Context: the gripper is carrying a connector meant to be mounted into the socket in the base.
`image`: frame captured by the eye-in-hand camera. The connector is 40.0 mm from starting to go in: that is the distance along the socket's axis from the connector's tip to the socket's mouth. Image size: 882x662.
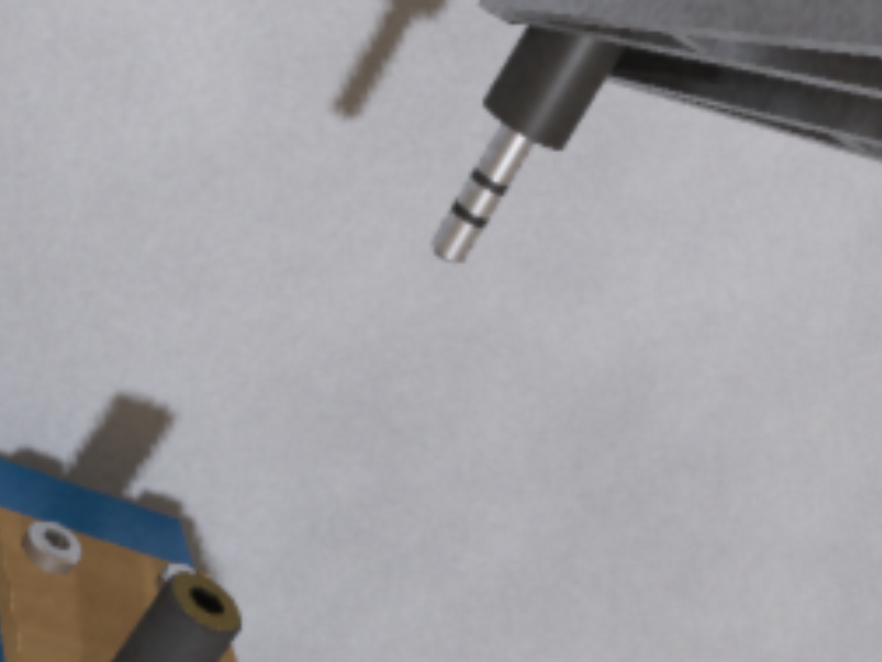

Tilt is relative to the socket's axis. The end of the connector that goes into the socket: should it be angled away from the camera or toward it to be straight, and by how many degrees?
Toward the camera, 3°
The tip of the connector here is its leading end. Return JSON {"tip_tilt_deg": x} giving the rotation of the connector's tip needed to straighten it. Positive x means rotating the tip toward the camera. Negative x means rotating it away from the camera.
{"tip_tilt_deg": 3}
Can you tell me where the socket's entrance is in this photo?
(206, 601)
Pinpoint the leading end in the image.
(444, 256)
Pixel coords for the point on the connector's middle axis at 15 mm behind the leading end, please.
(528, 115)
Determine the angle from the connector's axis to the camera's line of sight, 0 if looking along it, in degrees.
73
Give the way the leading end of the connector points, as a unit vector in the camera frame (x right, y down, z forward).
[-0.49, 0.85, 0.17]
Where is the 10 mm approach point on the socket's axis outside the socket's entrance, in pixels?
(264, 517)
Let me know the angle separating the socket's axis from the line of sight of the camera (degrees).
62
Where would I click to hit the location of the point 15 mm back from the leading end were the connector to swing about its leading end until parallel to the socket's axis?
(538, 120)
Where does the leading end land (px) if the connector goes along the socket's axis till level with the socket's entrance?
(205, 600)
